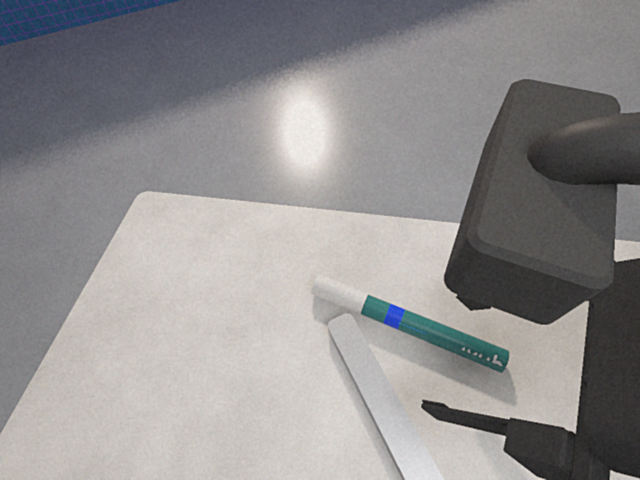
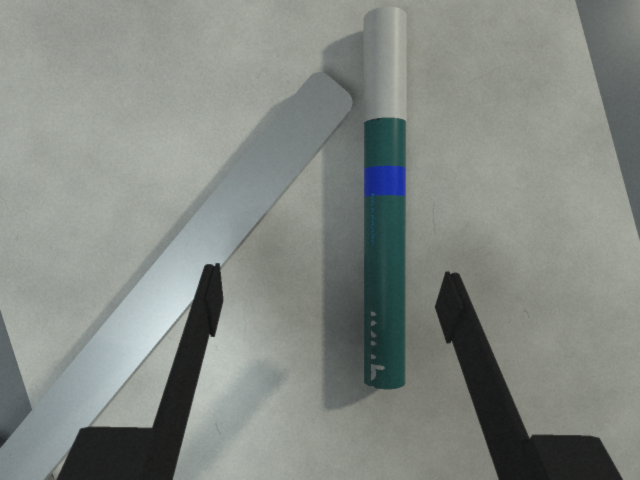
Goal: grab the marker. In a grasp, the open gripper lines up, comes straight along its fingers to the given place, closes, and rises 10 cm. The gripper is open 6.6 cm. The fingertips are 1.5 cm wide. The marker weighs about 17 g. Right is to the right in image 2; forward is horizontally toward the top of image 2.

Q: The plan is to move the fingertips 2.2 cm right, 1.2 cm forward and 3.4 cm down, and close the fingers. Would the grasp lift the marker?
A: Yes

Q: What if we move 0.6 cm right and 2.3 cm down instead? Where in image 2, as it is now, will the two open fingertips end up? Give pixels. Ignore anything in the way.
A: (251, 274) and (435, 280)
